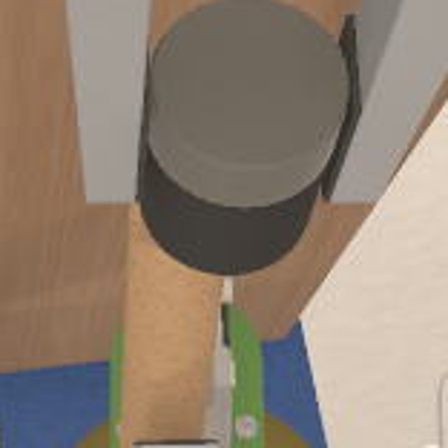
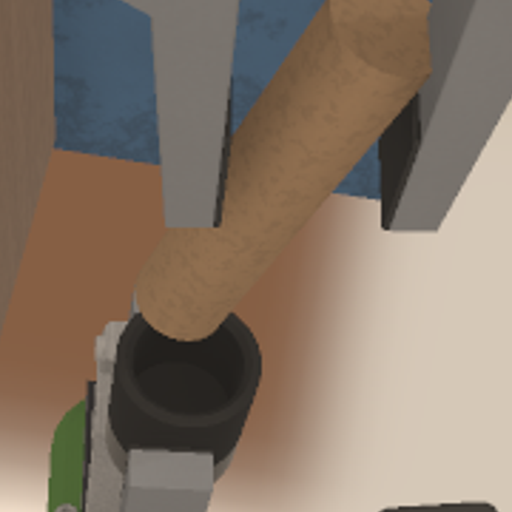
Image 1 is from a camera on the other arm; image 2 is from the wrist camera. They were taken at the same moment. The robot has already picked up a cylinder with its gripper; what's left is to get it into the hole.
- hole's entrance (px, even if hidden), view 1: [224, 199]
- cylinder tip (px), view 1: [180, 215]
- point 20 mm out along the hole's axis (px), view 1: [208, 274]
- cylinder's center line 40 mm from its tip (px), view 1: [163, 407]
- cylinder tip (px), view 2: [179, 297]
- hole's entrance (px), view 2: [189, 359]
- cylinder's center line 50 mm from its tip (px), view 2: [370, 48]
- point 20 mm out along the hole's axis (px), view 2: [209, 279]
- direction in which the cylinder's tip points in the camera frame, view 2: [-0.32, 0.40, 0.86]
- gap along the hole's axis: 8.2 mm
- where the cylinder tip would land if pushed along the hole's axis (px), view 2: [172, 329]
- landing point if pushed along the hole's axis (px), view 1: [185, 181]
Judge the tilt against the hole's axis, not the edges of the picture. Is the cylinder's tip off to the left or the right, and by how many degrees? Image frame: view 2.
The left, 15°
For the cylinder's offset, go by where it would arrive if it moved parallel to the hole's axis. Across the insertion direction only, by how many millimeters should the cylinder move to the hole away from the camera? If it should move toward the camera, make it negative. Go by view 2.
-3.8 mm
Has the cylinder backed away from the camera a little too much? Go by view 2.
Yes
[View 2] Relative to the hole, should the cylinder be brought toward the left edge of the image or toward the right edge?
It should be brought toward the right edge.
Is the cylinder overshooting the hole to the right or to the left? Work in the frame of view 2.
left
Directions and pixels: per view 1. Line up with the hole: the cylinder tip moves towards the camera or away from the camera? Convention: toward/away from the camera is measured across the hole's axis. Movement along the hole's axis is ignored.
towards
